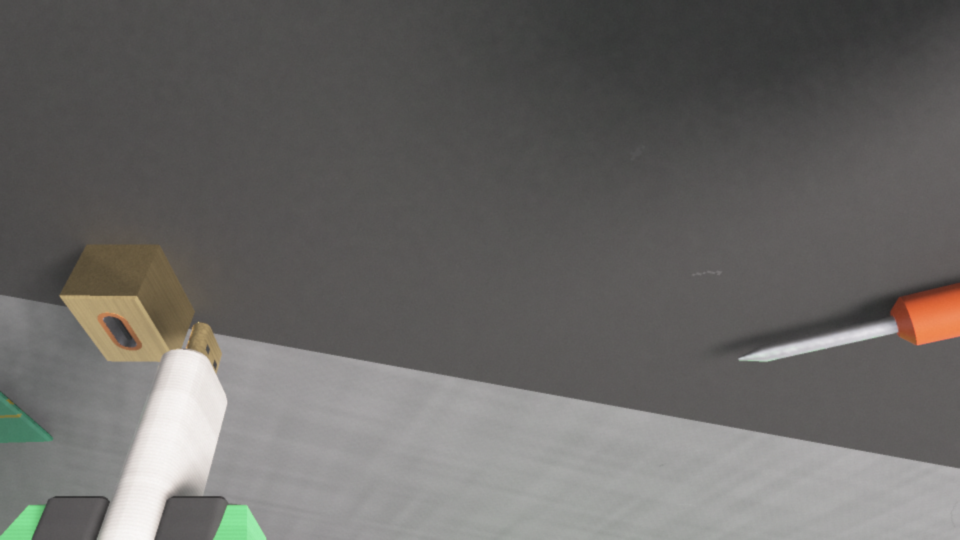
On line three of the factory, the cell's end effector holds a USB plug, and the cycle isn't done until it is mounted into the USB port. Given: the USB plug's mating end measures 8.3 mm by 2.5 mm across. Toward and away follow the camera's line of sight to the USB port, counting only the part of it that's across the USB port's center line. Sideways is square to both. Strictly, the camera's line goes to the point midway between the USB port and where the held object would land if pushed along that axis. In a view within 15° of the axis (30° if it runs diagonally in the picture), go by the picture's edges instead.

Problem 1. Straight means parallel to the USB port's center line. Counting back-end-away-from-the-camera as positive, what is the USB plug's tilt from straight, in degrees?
-4 degrees
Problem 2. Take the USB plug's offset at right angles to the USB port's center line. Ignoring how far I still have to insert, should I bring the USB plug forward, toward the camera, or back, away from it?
I should bring it back.
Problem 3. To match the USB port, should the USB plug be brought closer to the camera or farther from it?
Farther
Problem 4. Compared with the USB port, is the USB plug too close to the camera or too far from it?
Too close
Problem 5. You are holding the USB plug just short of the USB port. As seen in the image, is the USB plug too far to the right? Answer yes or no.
Yes
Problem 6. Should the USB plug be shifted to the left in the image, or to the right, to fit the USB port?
It should be shifted to the left.
